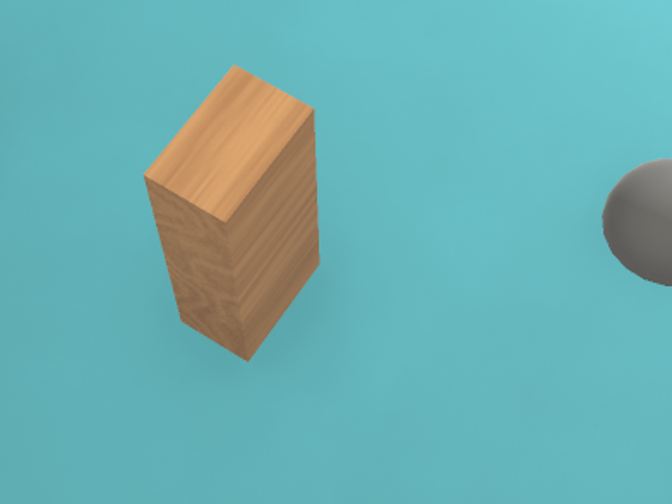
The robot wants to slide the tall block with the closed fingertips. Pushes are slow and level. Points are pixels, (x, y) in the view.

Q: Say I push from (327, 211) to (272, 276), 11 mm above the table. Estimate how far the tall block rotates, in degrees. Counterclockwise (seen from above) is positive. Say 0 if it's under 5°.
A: -18
